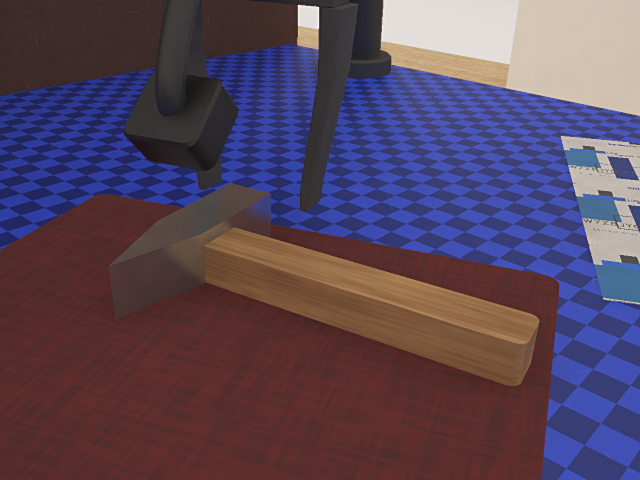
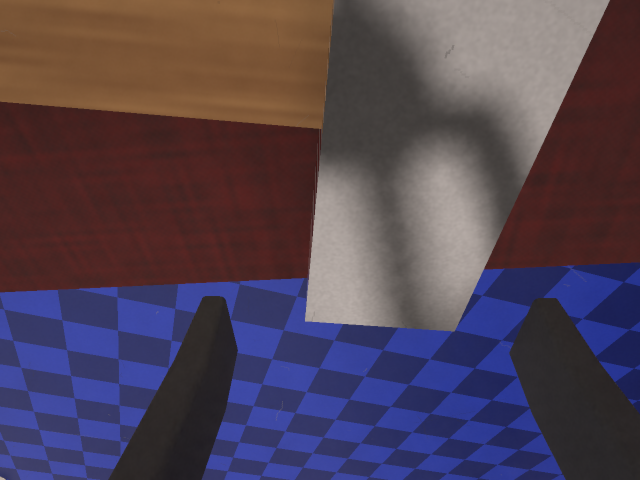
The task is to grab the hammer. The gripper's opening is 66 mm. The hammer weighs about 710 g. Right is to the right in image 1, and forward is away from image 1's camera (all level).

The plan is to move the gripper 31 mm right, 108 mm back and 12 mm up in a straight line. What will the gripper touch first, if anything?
The hammer
